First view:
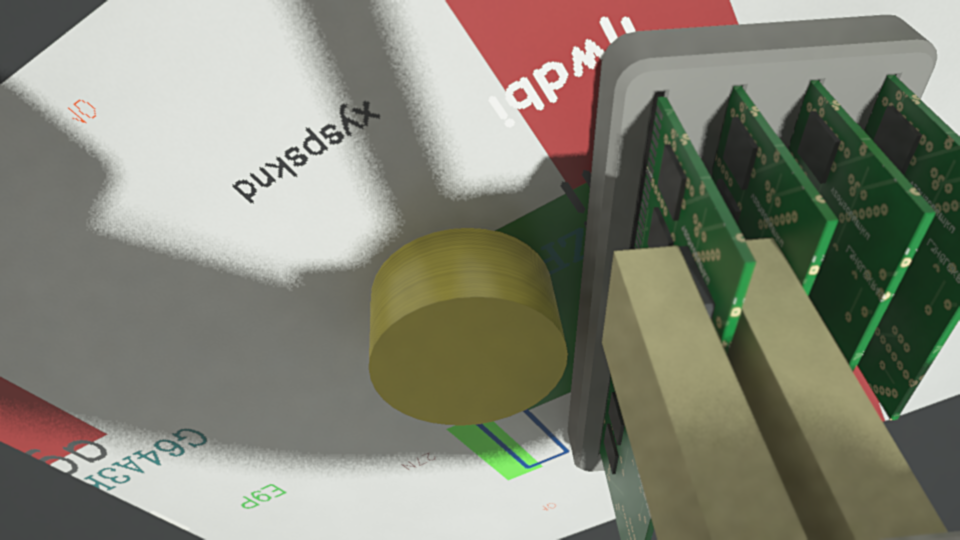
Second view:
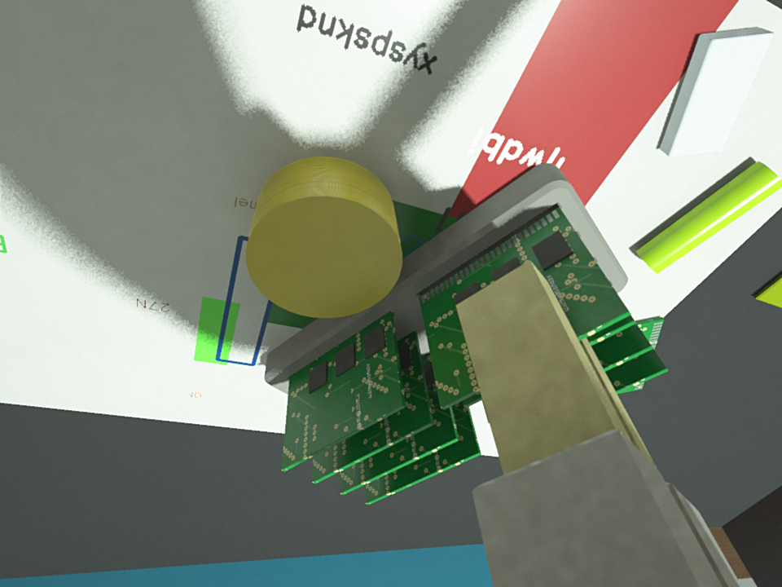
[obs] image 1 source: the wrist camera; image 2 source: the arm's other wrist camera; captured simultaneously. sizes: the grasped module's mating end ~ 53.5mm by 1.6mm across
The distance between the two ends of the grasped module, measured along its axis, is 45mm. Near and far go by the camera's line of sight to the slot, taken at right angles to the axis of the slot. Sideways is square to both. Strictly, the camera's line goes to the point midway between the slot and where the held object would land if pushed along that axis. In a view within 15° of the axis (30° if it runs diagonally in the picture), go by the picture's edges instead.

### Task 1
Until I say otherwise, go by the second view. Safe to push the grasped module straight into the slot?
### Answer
Yes. It's lined up and straight, so slide it straight in.
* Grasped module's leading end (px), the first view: x=643, y=212
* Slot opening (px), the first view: x=642, y=208
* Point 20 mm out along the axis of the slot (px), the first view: x=669, y=274
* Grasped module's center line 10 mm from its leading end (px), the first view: x=656, y=243
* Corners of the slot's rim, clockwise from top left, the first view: x=655, y=94, x=666, y=93, x=632, y=298, x=623, y=299
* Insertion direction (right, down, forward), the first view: [-0.09, -0.68, 0.73]
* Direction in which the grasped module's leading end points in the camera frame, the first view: [-0.09, -0.68, 0.73]
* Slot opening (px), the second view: x=483, y=254
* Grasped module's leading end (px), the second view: x=485, y=256
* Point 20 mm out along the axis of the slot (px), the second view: x=500, y=295
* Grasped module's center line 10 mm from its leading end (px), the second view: x=493, y=276
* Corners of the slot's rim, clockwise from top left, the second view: x=417, y=294, x=556, y=204, x=559, y=208, x=421, y=297
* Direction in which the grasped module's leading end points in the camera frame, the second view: [-0.09, -0.68, 0.73]
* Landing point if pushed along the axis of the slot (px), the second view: x=484, y=253
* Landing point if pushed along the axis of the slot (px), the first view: x=641, y=208

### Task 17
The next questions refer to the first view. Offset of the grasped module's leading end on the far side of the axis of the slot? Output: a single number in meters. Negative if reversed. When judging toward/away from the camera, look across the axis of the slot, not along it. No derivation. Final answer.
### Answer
-0.0002

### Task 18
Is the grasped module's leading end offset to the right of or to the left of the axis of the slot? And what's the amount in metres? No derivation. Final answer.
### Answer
0.0000 m
